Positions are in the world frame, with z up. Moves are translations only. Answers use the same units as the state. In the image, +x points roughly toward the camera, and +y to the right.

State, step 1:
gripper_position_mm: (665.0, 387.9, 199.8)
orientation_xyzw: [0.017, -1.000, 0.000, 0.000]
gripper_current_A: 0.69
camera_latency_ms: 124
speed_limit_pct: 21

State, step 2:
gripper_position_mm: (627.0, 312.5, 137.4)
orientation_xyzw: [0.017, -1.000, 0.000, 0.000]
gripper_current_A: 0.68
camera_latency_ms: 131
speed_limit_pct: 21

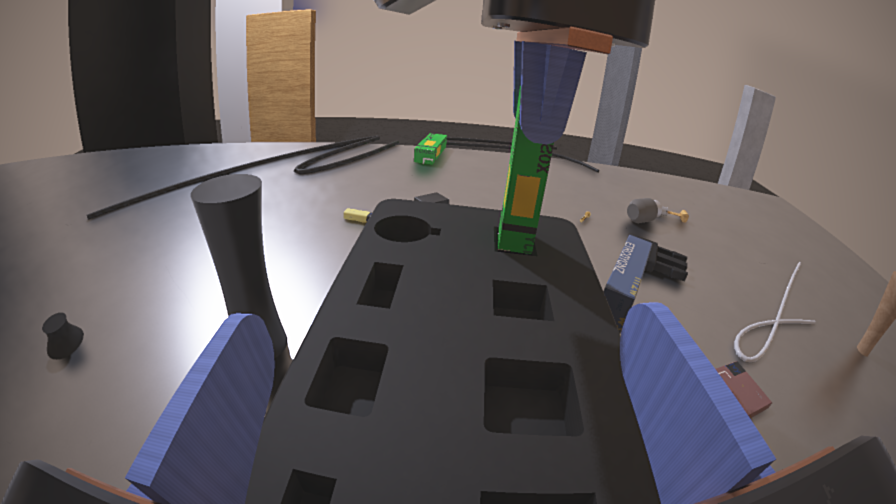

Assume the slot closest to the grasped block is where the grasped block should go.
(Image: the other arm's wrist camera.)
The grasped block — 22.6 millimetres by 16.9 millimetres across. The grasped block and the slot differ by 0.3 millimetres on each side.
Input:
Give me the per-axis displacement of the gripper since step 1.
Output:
(-38.0, -75.4, -62.4)

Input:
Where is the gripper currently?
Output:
(627.0, 312.5, 137.4)

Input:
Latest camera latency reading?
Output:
131 ms
